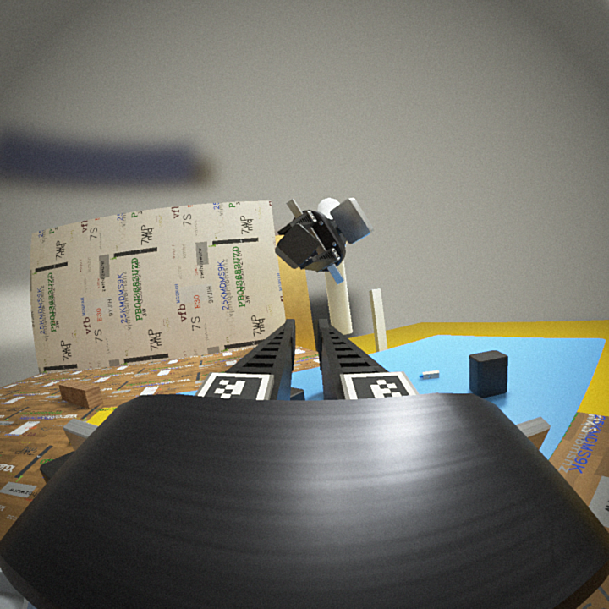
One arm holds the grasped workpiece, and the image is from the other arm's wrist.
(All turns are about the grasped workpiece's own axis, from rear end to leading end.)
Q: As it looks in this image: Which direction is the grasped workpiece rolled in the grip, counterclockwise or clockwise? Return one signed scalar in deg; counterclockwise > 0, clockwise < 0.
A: 16

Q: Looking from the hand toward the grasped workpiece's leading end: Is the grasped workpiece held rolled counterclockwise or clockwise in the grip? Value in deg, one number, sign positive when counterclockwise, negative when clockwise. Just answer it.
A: -16

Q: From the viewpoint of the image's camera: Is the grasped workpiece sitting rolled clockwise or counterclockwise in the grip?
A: counterclockwise

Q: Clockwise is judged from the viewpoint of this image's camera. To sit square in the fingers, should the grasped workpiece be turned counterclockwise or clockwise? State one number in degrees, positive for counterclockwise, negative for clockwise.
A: -16
